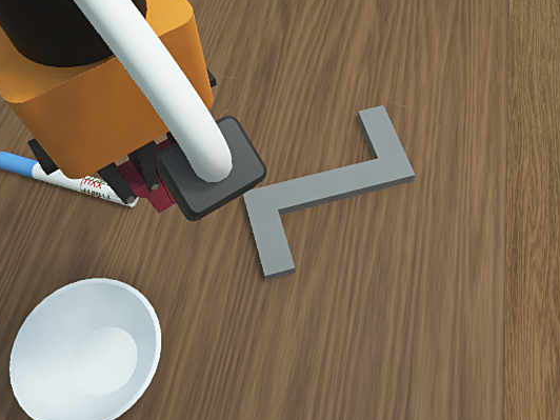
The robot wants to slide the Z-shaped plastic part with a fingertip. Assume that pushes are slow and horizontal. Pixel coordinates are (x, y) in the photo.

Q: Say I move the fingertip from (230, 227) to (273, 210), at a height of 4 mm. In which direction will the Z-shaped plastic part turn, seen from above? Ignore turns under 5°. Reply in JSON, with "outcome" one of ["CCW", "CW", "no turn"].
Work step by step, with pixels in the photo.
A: In the photo, it goes mostly right.
The center of mass is at (328, 186).
The push's line passes through the center of mass.
Pushing right, through the center of mass, slides it with almost no turn.
Answer: {"outcome": "no turn"}
